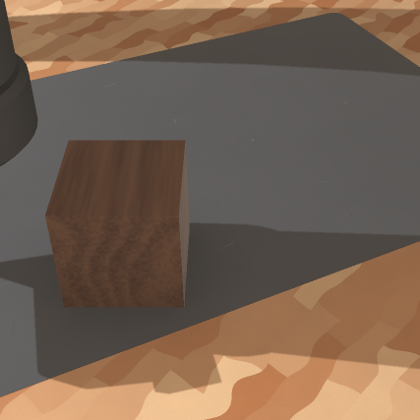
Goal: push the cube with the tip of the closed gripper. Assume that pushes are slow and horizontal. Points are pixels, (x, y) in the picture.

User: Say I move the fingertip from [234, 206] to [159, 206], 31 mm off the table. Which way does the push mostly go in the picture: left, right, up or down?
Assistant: left

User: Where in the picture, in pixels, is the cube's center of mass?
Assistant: [125, 222]

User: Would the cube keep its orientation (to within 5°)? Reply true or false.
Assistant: false
